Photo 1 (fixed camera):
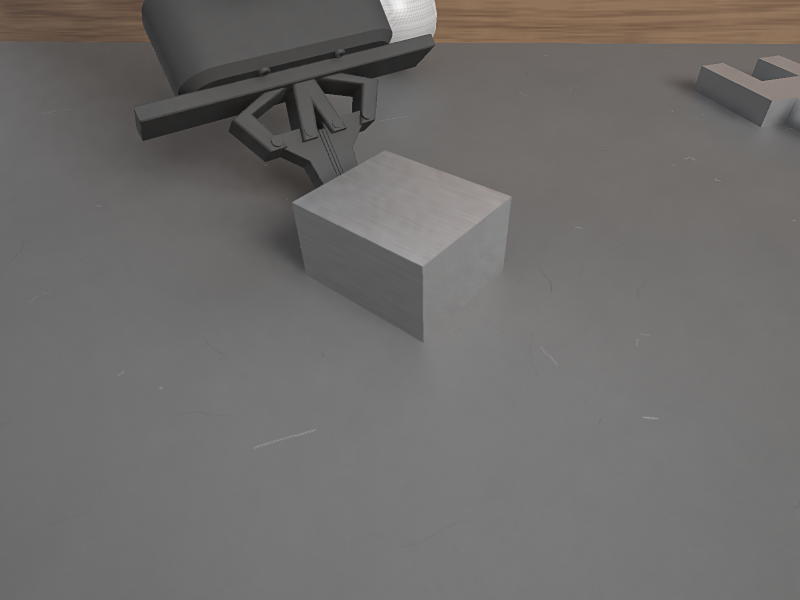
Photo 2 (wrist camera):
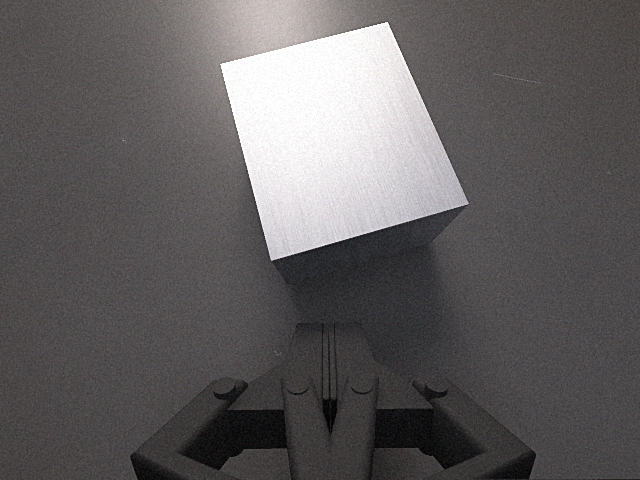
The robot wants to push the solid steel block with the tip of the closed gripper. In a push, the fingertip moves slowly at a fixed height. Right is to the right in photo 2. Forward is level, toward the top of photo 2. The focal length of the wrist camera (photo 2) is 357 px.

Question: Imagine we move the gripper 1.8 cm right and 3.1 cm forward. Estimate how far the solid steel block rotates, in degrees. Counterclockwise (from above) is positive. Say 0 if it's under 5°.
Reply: 13

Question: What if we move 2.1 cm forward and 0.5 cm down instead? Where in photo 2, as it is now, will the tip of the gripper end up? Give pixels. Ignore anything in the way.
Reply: (328, 269)
